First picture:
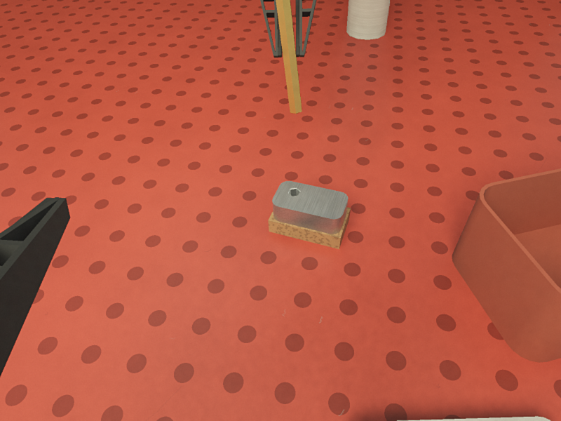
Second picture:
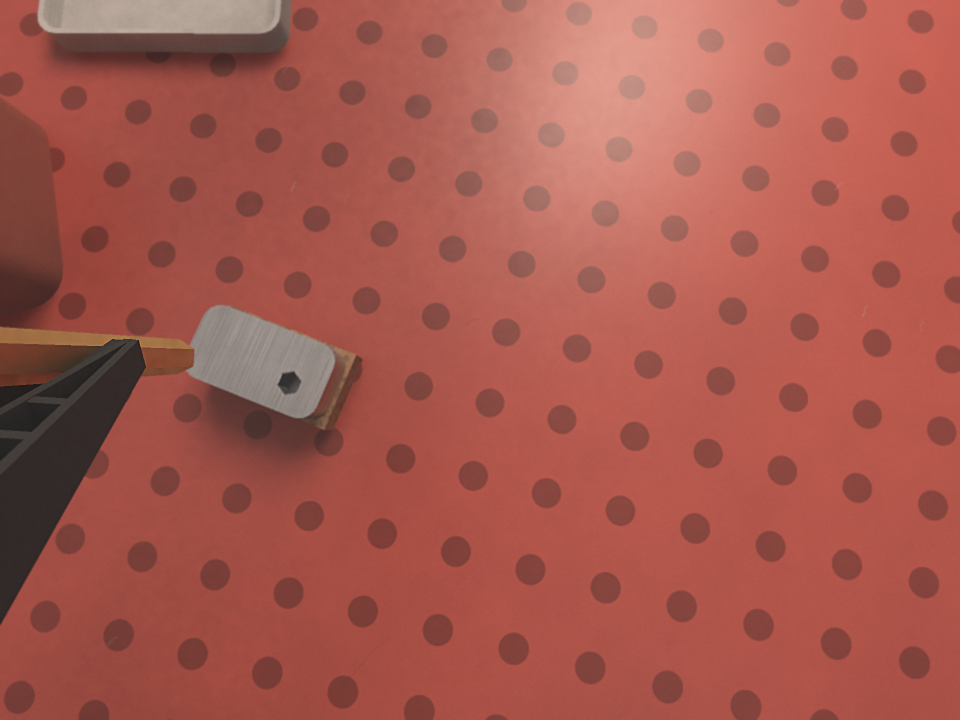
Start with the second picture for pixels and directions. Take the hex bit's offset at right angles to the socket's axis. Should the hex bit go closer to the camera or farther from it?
Closer
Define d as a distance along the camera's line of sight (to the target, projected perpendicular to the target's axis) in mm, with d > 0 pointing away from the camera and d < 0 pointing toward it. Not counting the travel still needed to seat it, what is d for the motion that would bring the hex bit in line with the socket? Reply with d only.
-2.2
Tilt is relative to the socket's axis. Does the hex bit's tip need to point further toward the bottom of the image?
Yes
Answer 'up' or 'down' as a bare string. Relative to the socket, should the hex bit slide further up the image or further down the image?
up
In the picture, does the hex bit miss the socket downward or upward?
It misses downward in the picture.
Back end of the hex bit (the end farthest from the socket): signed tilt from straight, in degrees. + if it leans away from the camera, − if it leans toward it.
-7°
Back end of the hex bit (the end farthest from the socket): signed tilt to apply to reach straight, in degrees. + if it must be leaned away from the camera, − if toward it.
7°
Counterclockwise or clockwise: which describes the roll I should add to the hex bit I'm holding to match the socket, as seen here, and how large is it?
Clockwise, 18°.
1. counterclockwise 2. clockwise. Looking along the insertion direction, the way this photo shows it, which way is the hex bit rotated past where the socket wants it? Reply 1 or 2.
1
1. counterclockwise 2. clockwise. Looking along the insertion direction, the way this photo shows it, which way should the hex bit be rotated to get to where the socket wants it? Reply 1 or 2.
2
